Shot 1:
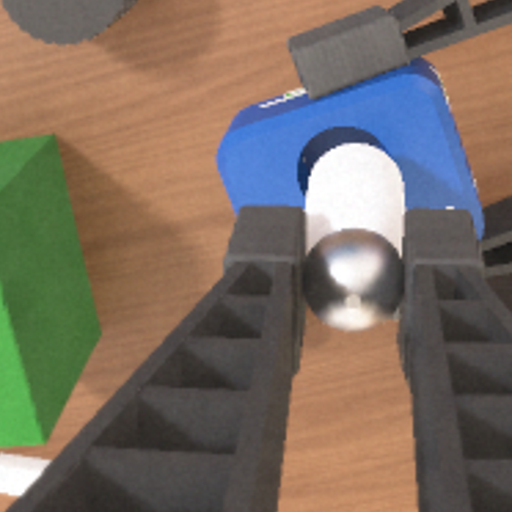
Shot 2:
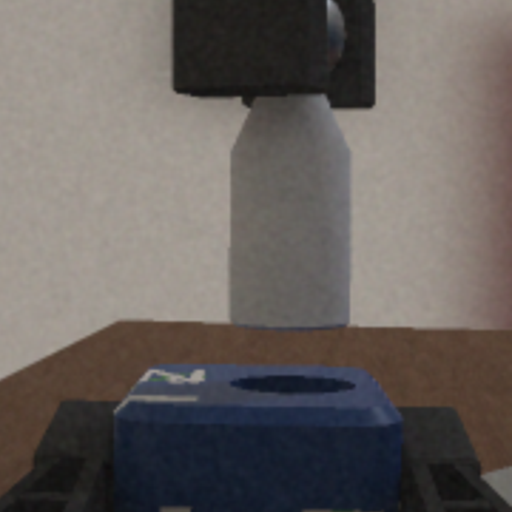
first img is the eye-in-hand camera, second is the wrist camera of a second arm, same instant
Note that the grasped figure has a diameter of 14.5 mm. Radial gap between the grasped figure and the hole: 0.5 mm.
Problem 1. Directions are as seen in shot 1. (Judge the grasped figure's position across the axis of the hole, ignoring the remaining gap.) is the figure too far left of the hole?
no
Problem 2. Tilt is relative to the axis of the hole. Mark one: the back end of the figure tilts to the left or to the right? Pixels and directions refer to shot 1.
right
